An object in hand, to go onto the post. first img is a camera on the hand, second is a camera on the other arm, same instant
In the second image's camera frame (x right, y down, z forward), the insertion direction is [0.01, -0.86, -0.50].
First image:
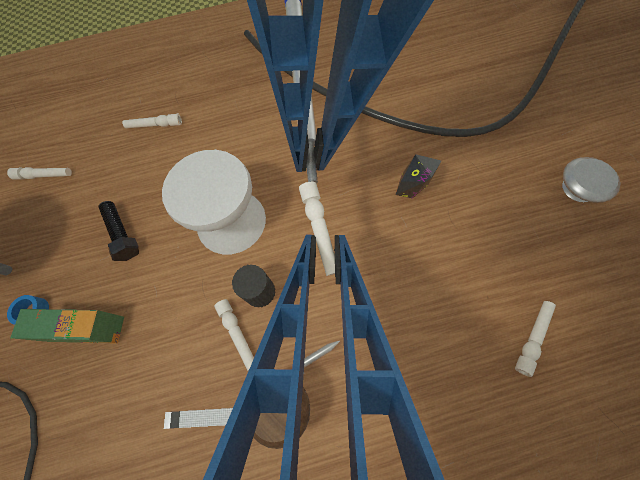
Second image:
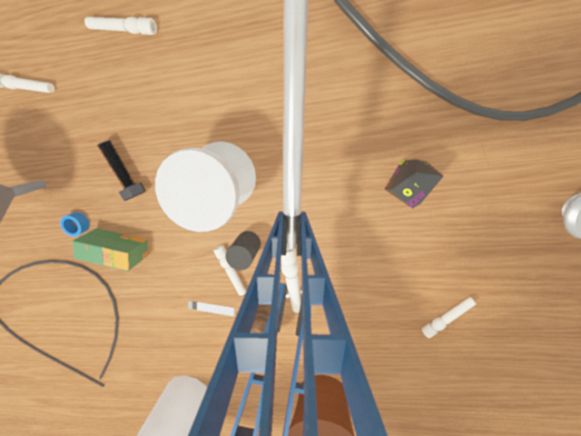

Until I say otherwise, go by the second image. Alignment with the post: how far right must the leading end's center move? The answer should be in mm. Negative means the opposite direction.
3
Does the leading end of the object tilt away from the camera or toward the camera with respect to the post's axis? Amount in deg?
away, 1 degree
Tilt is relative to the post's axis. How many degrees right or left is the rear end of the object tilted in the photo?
9° right.
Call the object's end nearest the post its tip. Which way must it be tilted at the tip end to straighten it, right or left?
right
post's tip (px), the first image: [313, 182]
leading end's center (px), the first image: [307, 185]
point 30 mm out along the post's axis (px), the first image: [318, 233]
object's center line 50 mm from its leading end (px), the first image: [331, 270]
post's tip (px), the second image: [291, 246]
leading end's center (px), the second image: [286, 248]
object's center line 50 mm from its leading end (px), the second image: [297, 306]
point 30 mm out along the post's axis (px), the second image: [290, 283]
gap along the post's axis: 1 mm
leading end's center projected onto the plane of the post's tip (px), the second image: [286, 246]
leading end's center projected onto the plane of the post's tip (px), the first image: [307, 183]
